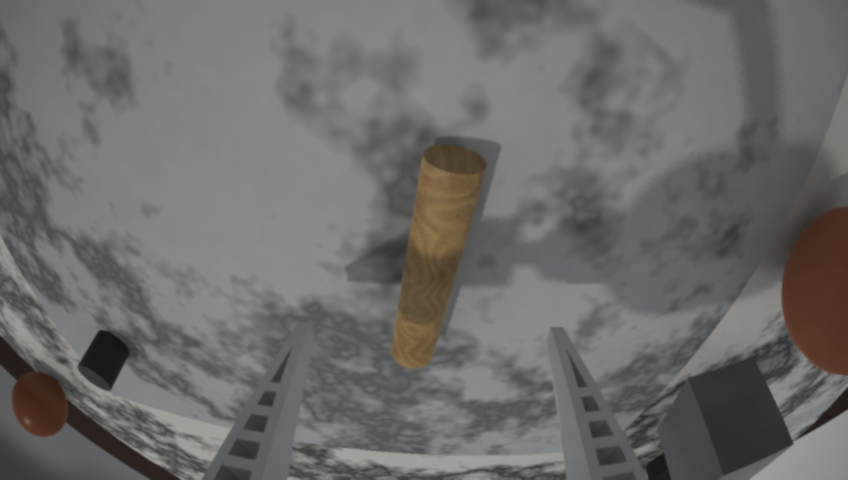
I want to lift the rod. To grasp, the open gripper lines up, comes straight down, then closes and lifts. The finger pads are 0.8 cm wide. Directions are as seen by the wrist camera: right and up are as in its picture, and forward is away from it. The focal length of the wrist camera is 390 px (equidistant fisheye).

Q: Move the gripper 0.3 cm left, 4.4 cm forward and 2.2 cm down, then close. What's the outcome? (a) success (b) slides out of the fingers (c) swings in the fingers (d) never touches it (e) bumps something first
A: d
